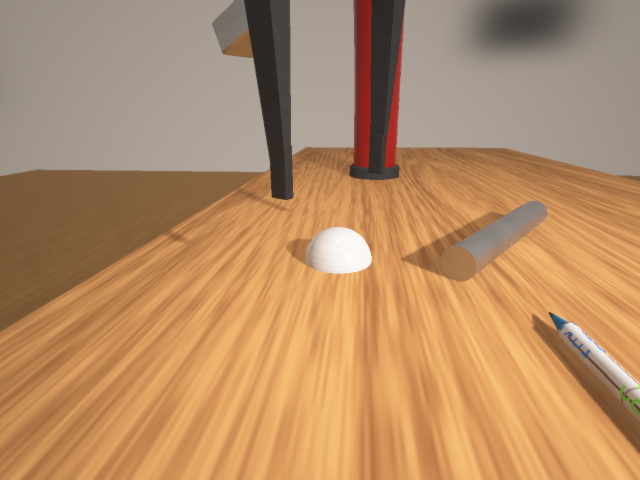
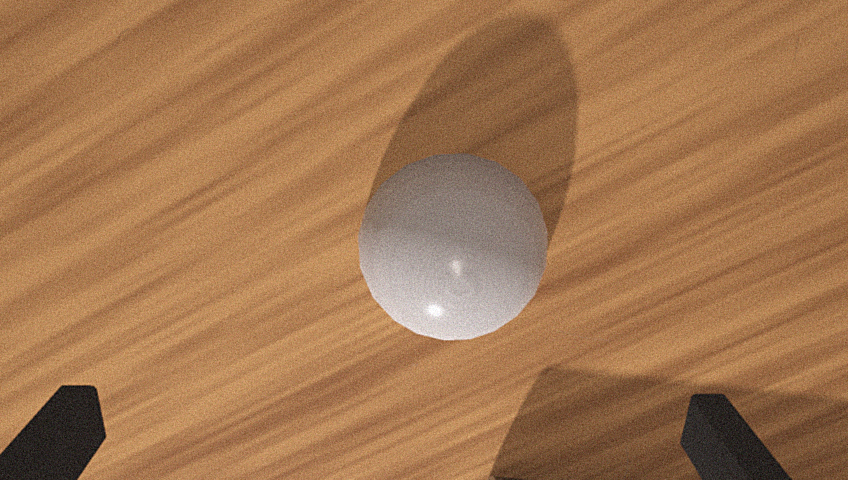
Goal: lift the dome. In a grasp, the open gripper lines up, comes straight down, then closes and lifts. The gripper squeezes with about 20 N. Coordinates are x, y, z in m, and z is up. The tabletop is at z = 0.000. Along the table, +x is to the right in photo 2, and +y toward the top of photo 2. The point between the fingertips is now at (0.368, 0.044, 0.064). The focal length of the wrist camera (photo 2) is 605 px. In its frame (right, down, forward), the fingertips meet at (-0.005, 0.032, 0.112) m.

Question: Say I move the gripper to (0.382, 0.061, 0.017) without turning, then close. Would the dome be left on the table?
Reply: Yes

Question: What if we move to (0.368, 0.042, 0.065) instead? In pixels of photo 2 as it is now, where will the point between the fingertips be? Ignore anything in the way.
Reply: (398, 429)

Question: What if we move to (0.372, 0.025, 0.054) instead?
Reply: (420, 459)

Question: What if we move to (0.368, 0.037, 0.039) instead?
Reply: (400, 373)
